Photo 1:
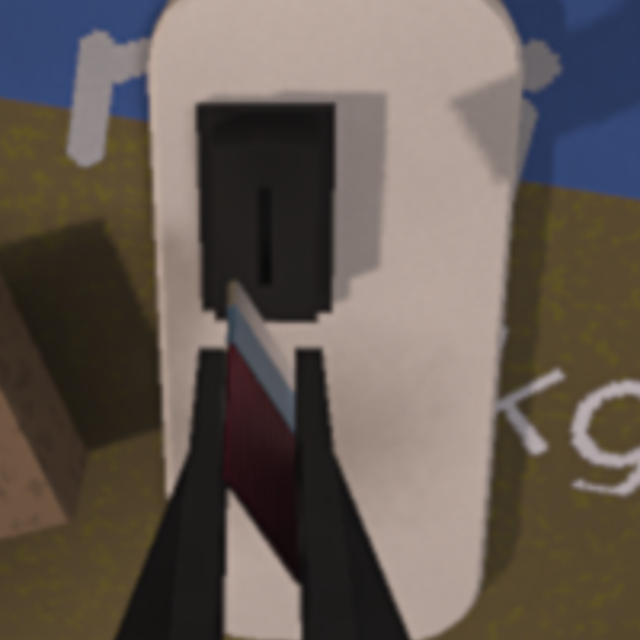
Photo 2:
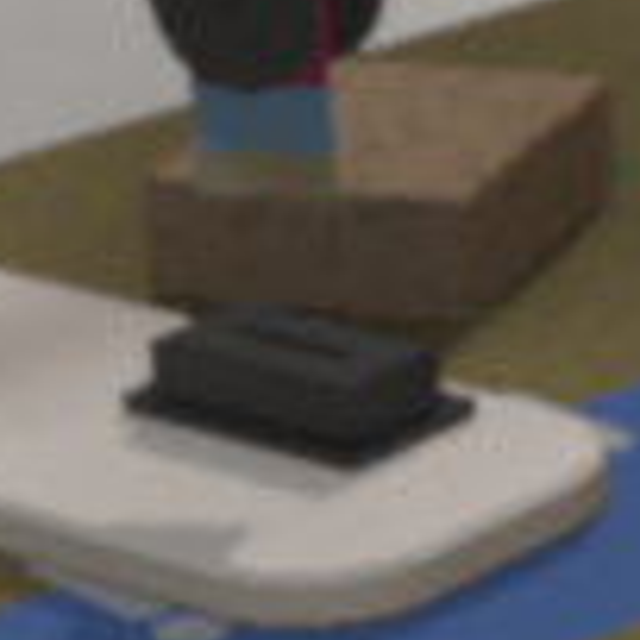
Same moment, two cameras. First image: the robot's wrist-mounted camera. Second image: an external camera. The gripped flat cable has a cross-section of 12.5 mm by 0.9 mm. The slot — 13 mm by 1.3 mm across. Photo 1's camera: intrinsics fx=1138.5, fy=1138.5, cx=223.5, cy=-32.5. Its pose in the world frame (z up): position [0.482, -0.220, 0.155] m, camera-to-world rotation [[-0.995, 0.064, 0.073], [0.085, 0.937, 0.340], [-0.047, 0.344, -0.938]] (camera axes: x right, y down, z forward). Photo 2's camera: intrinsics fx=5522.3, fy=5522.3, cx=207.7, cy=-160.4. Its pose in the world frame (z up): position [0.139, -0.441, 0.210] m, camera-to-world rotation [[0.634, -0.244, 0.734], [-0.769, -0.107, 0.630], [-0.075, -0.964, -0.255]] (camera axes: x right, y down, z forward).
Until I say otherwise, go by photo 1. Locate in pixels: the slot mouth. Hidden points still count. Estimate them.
(265, 238)
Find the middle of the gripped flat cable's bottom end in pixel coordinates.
(262, 327)
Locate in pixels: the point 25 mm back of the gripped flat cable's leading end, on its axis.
(261, 513)
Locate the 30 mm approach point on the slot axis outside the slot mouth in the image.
(261, 427)
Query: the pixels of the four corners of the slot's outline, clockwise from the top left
(259, 189), (271, 189), (271, 286), (260, 286)
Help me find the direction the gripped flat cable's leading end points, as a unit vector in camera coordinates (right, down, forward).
[0.04, -0.32, 0.95]
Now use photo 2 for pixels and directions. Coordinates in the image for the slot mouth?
(293, 342)
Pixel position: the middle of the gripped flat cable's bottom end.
(267, 193)
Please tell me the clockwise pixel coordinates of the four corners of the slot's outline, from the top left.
(234, 331), (244, 326), (352, 353), (342, 358)
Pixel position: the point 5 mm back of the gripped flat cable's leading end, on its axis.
(263, 139)
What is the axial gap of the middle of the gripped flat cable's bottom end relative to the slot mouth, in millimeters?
13.4 mm
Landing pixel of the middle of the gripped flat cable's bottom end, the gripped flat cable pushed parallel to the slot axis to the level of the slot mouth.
(278, 337)
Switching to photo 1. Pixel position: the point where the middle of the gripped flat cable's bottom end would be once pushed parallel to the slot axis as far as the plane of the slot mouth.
(264, 252)
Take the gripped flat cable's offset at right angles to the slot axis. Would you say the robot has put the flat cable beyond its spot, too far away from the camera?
Yes
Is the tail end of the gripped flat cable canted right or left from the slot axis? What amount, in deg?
right, 1 degree
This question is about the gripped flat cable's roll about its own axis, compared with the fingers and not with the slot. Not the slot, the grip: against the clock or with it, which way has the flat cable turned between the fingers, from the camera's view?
against
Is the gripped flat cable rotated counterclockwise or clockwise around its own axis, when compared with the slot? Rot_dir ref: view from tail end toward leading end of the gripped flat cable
counterclockwise
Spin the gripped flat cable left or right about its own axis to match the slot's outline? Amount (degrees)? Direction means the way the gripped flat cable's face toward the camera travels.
right, 29 degrees
